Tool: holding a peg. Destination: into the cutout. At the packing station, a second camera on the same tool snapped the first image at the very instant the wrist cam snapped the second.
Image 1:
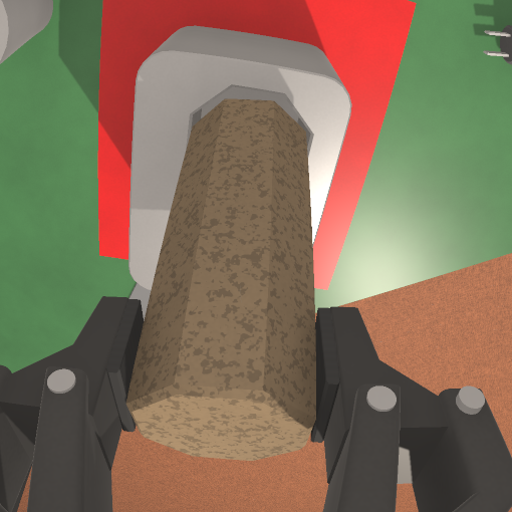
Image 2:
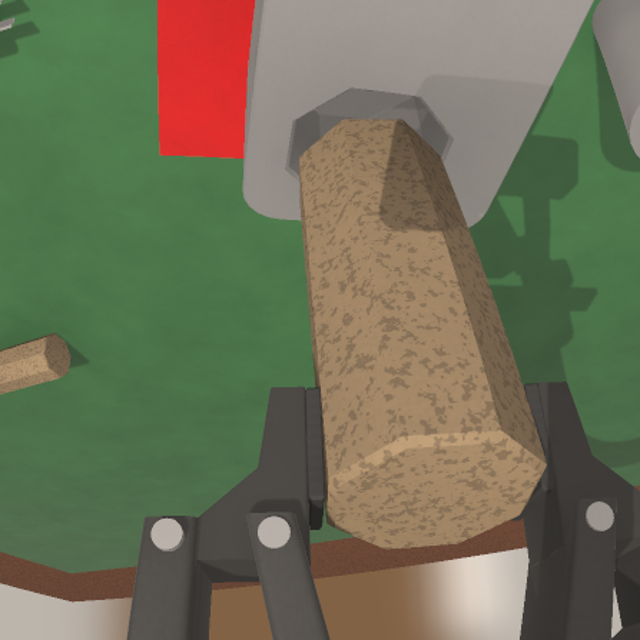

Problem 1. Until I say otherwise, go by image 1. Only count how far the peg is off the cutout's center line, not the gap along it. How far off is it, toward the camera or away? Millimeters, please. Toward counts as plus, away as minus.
+3 mm
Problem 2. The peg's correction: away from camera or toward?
Away from the camera.
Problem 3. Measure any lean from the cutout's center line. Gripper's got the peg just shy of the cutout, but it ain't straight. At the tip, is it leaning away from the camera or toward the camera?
Toward
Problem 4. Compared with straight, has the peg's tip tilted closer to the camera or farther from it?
Closer to the camera.
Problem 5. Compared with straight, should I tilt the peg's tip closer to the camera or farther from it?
Farther from the camera.
